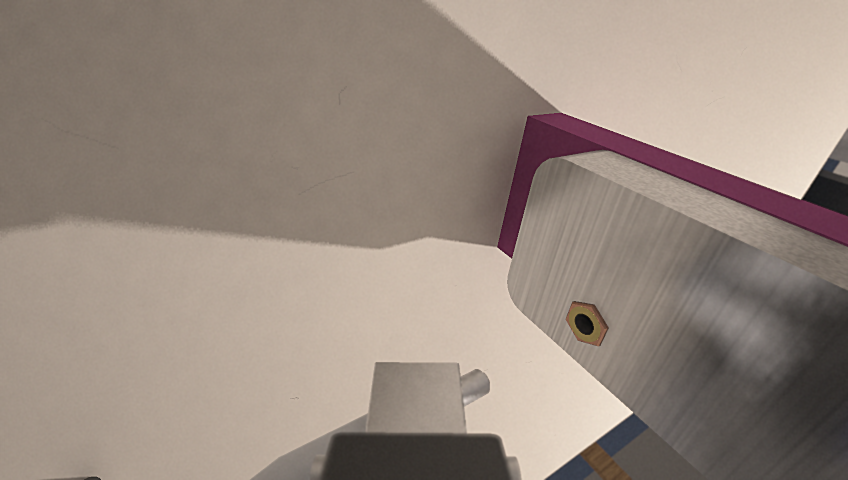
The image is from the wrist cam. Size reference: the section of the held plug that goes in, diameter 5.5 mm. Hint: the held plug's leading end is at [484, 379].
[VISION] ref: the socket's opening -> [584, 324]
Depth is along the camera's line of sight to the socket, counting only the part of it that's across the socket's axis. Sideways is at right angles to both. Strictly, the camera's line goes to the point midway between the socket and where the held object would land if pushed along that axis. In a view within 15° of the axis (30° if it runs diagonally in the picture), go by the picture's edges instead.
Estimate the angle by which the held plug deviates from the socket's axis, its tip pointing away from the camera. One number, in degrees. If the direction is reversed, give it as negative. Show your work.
If it were straight, the held plug would be seen about 60° from end-on
It's seen about 59° from end-on
Its back end leans 60 - 59 = 1° towards the camera, so its tip points away from the camera
So: 1

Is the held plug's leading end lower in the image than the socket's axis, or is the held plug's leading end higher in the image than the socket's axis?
Lower

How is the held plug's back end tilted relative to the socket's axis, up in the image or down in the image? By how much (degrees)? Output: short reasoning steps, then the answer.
Tip at [484, 379]
30 mm back along its center line: [356, 448]
If it were straight, that would be at [354, 444]
The difference has a component of 4.0 px down in the image
At about 6.09 px/mm, that's 4.0 / 6.09 = 0.7 mm
Its back end leans asin(0.7 / 30) = 1° that way, so its tip points up in the image
So: 1° down

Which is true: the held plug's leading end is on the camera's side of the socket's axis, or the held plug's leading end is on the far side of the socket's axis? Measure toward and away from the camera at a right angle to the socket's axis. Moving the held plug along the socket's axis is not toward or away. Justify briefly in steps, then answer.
Tip at [484, 379], socket at [584, 324]
Gap along the axis ≈ 37.1 mm
Pushed straight in, it lands at [594, 324]
Its miss has a component of 8.8 px towards the camera
Scale that way ≈ 2.83 px/mm
Offset = 8.8 / 2.83 = 3.1 mm
So: Camera's side
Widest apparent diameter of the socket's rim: 24 px
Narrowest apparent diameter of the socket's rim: 16 px
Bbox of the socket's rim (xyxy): [574, 313, 594, 335]
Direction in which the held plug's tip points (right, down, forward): [0.84, -0.23, 0.50]
